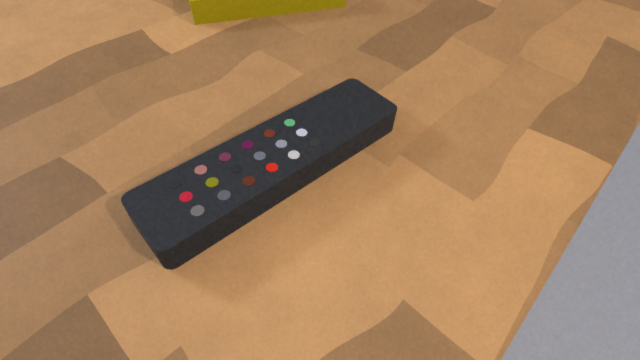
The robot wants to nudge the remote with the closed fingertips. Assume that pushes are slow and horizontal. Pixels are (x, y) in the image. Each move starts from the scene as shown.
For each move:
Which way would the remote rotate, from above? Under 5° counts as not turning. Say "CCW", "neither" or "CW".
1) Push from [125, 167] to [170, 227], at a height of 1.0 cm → CCW
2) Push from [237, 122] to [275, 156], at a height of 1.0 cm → neither
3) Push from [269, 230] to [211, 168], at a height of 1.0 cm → CW
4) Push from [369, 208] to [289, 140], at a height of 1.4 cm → CCW
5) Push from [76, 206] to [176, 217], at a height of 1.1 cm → CCW
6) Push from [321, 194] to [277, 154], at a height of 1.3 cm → neither
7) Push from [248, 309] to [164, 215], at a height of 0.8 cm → CW
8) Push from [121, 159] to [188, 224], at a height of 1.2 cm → CCW
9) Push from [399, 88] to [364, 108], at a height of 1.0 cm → neither
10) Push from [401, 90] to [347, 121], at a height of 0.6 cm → neither
